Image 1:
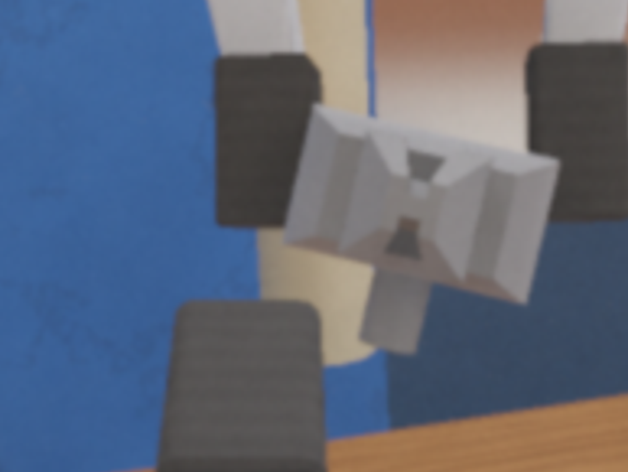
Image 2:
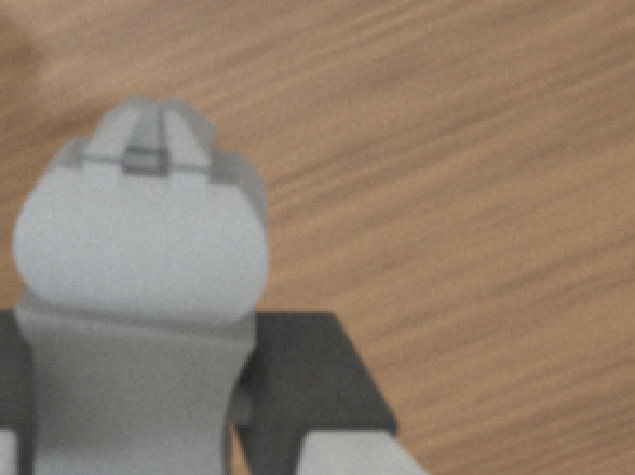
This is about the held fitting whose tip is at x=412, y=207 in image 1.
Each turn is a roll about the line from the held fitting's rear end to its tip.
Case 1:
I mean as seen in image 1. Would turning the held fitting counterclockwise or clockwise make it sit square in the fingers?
counterclockwise
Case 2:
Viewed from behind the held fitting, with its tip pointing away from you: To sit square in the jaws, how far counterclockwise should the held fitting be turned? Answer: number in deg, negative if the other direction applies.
-15
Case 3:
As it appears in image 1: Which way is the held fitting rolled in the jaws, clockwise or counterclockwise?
clockwise
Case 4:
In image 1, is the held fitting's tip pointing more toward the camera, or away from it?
toward
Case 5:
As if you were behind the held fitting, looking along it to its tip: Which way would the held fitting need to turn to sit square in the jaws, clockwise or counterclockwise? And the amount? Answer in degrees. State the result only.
clockwise, 15°
